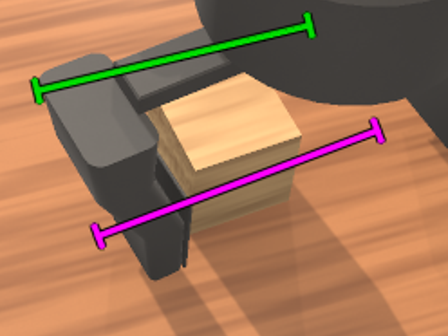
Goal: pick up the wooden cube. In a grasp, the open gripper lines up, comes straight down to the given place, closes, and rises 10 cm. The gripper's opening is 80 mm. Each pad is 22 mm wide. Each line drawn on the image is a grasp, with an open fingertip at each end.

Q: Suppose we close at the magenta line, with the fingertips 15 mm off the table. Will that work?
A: Yes.
